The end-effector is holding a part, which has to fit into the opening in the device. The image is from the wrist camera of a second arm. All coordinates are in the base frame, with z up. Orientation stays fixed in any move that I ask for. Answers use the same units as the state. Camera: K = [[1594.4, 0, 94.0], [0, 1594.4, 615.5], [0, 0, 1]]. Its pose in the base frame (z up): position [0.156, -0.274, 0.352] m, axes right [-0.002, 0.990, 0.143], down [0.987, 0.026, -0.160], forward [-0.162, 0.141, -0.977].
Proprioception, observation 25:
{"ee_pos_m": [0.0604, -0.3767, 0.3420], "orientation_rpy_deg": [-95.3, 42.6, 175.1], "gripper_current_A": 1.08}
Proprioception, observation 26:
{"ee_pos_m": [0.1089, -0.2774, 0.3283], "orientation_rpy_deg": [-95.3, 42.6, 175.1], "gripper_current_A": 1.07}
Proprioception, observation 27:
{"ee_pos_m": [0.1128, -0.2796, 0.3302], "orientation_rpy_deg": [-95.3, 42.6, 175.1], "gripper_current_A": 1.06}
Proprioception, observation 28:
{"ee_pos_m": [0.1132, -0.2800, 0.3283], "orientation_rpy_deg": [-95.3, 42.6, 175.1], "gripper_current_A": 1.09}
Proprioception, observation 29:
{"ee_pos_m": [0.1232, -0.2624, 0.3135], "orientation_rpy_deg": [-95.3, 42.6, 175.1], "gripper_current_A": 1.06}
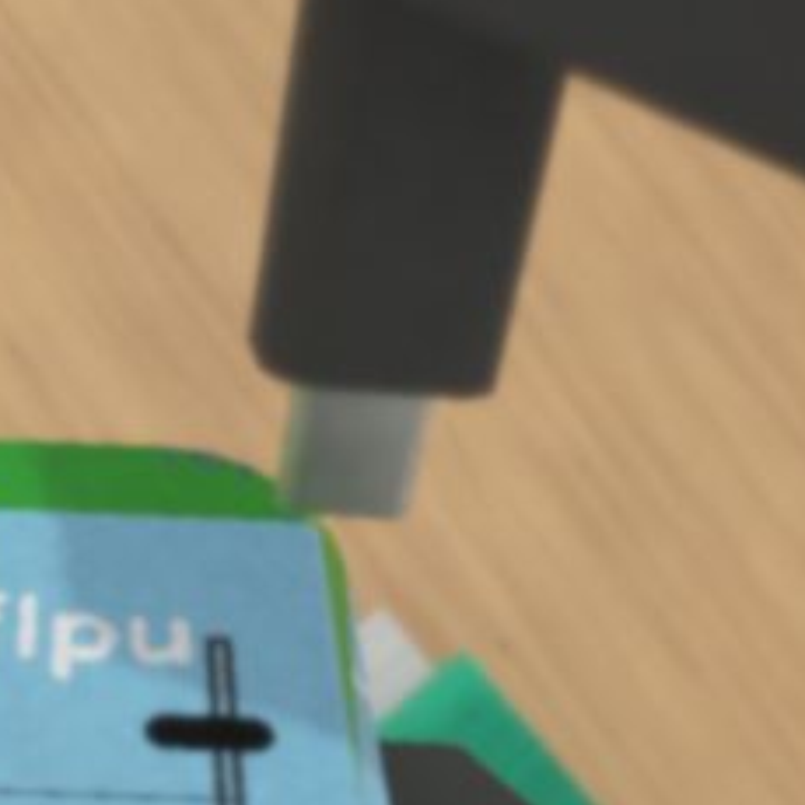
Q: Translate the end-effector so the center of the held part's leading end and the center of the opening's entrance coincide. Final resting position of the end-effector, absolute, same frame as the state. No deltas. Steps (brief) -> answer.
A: Now at [0.1232, -0.2624, 0.3135]
Move by [0.0076, -0.0034, -0.0071]
x: 0.1232 + 0.0076 = 0.1308
y: -0.2624 - 0.0034 = -0.2658
z: 0.3135 - 0.0071 = 0.3064
=> [0.1308, -0.2658, 0.3064]
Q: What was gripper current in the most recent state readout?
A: 1.06 A
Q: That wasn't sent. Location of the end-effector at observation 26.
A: [0.1089, -0.2774, 0.3283]
